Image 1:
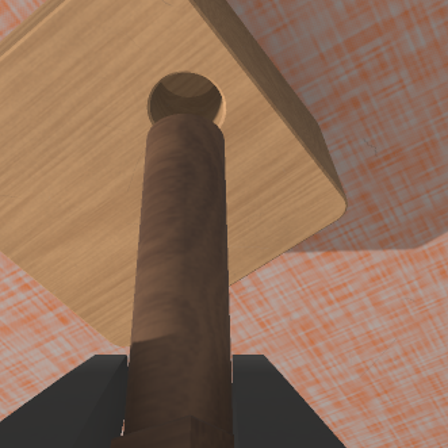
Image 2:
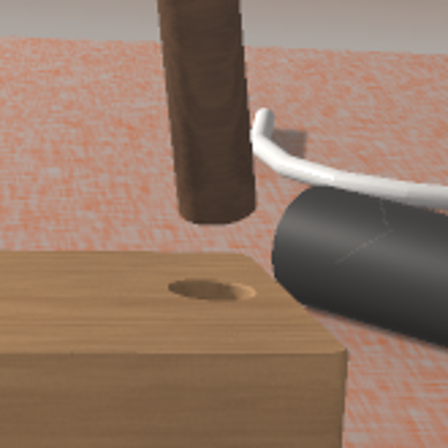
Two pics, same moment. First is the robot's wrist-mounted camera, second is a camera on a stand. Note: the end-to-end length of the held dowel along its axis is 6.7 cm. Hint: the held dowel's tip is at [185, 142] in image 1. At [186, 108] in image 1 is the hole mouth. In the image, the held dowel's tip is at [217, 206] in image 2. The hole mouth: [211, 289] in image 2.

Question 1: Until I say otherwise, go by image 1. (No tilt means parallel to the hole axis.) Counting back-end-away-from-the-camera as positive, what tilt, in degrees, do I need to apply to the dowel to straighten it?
-19 degrees
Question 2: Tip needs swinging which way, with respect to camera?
Away from the camera.
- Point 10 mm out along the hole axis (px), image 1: [185, 130]
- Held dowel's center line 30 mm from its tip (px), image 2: [203, 54]
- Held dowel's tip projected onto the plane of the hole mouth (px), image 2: [212, 289]
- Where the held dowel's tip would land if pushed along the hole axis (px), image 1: [187, 108]
